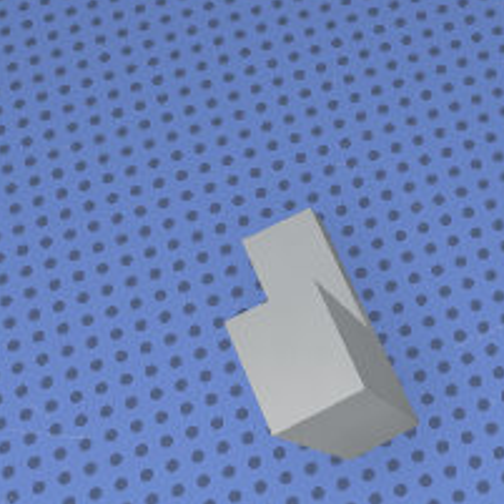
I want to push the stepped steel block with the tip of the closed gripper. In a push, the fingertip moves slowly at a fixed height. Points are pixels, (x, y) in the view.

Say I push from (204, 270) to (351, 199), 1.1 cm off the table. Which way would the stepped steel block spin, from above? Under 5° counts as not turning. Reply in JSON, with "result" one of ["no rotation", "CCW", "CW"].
{"result": "CW"}
